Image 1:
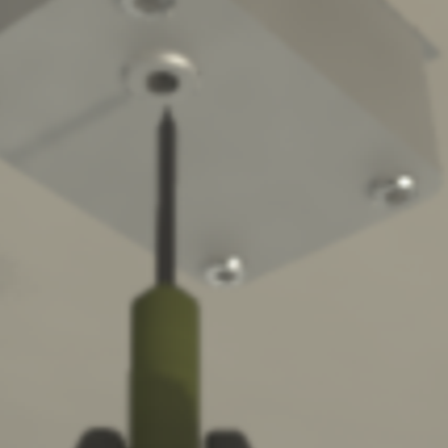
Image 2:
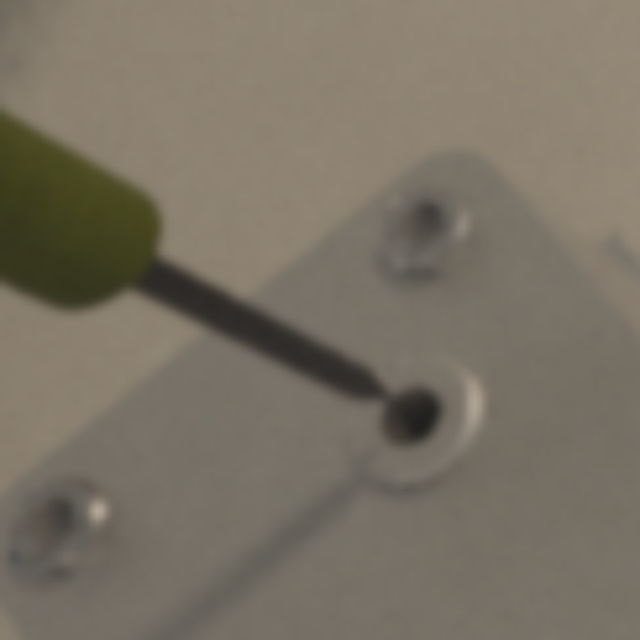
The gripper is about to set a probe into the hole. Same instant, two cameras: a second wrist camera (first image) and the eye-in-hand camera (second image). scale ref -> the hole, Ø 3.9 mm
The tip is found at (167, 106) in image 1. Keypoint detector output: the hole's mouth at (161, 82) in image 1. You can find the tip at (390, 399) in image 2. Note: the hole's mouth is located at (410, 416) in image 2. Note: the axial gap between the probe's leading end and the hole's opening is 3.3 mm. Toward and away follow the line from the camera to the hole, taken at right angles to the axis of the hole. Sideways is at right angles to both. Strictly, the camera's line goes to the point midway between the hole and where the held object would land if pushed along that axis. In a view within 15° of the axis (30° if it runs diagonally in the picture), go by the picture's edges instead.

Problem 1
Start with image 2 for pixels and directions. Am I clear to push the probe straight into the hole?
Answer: Yes. It's lined up and straight, so push it straight in.
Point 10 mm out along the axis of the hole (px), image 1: (160, 156)
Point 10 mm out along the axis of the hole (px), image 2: (312, 366)
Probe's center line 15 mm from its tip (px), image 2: (227, 315)
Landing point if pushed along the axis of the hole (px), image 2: (421, 415)
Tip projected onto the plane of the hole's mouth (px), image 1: (167, 82)
